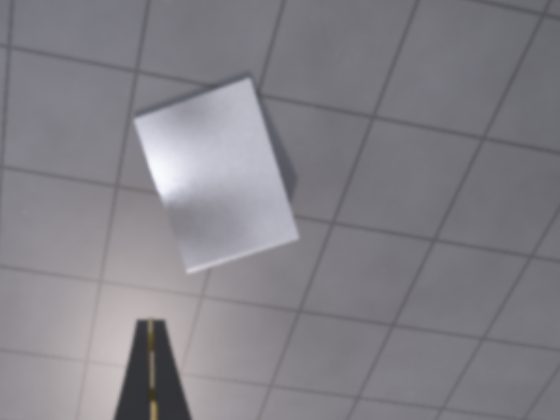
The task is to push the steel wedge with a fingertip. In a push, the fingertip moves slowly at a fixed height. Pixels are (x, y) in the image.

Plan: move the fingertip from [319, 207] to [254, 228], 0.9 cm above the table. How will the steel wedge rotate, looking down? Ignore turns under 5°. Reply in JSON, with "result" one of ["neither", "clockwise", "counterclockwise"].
{"result": "clockwise"}
